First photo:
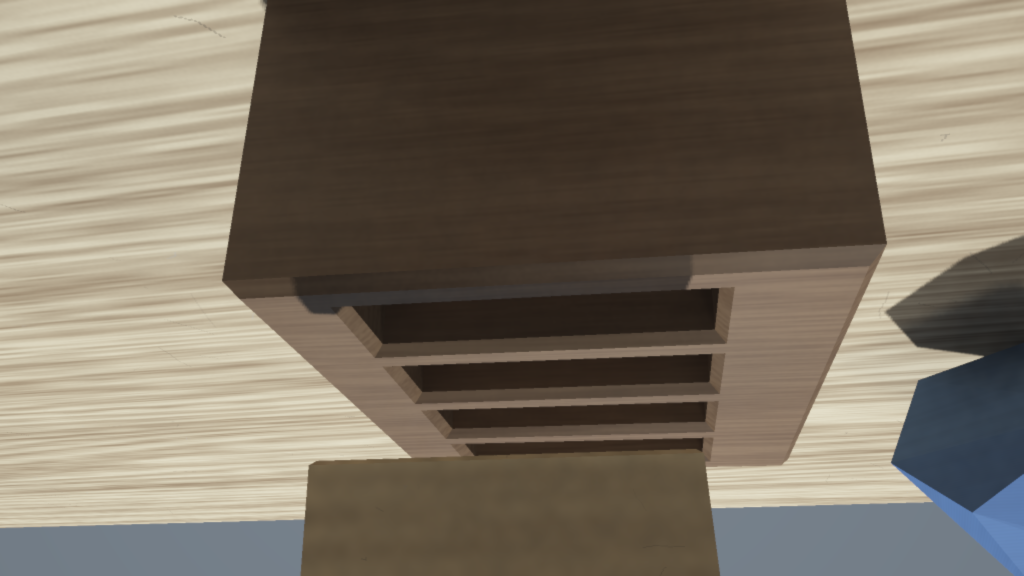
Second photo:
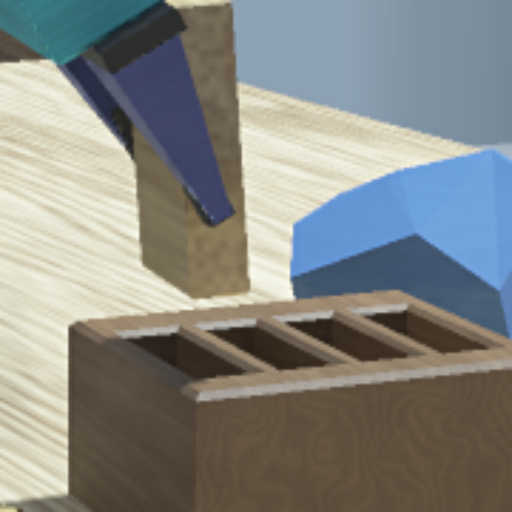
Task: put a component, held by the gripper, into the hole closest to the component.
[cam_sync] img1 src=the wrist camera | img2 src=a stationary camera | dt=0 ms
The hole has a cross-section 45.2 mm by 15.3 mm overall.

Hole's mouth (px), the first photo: x=536, y=326
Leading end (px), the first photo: x=507, y=471
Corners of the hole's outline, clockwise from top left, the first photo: x=345, y=311, x=720, y=292, x=715, y=340, x=381, y=354
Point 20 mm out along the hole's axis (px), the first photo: x=535, y=483
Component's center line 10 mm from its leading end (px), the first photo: x=509, y=556
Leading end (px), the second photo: x=194, y=280
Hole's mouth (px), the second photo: x=187, y=351
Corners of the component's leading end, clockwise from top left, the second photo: x=145, y=268, x=195, y=262, x=246, y=294, x=193, y=300
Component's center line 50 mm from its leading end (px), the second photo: x=181, y=75
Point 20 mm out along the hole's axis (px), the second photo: x=187, y=271
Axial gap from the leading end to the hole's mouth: 18.4 mm
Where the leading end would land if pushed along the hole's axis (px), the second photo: x=194, y=354
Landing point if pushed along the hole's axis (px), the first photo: x=509, y=327
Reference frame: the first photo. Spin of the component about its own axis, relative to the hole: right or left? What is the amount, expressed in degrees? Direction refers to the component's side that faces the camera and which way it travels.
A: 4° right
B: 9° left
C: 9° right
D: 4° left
C
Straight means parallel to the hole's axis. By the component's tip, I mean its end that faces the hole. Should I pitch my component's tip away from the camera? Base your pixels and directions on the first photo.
No.
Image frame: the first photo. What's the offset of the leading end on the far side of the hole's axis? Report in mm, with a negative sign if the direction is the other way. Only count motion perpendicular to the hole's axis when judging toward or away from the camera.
0.7
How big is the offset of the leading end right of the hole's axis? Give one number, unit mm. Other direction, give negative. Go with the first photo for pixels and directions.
-3.3
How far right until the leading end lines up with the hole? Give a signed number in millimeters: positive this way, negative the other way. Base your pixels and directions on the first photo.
3.3
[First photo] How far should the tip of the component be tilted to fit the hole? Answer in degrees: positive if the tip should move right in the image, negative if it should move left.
+3°
